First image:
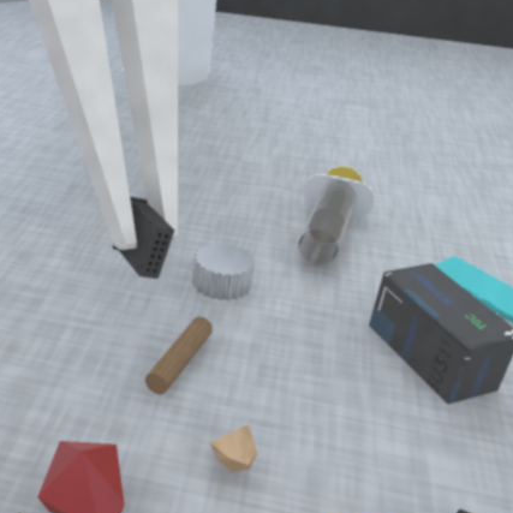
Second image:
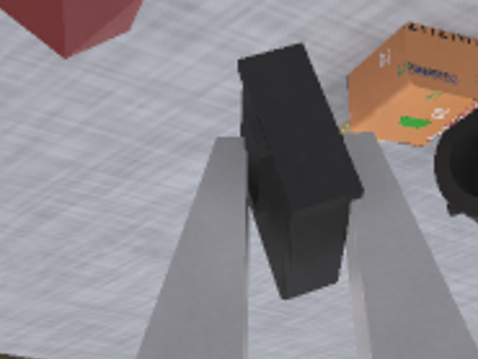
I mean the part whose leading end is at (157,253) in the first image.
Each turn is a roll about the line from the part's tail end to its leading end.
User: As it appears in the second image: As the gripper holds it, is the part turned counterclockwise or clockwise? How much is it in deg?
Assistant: 17 degrees counterclockwise

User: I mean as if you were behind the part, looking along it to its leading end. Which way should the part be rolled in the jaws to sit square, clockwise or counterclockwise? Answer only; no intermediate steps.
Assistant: Clockwise
